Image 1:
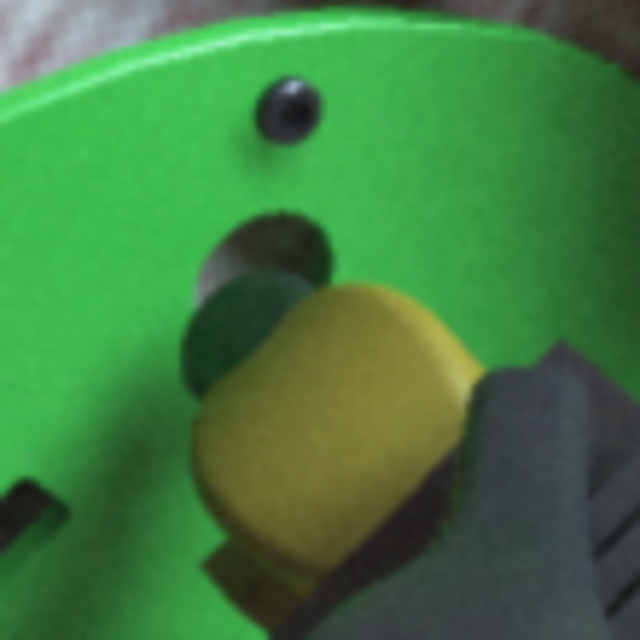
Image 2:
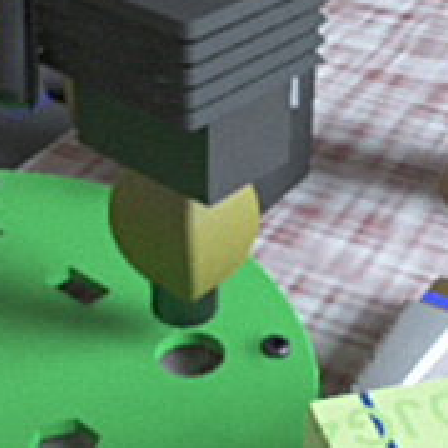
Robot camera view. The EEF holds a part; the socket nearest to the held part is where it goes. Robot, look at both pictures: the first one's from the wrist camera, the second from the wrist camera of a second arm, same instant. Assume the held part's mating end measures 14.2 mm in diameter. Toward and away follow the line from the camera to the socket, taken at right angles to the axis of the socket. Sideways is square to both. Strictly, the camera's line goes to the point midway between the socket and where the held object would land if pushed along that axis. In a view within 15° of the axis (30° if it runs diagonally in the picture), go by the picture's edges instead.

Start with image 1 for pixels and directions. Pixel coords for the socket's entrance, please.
(265, 280)
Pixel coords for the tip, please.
(248, 336)
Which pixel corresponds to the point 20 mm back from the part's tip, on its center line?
(360, 450)
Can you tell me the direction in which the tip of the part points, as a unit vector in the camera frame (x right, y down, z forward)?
[-0.59, -0.45, 0.67]
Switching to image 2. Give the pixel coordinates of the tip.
(184, 307)
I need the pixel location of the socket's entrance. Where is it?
(190, 353)
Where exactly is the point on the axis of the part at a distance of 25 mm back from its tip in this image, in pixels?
(182, 206)
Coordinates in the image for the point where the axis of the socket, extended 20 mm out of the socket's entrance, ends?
(189, 276)
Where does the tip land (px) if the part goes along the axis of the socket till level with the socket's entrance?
(185, 336)
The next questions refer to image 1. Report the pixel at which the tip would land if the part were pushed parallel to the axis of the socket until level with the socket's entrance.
(210, 297)
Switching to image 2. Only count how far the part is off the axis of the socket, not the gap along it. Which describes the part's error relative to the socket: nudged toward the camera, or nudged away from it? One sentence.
It's nudged away from the camera.
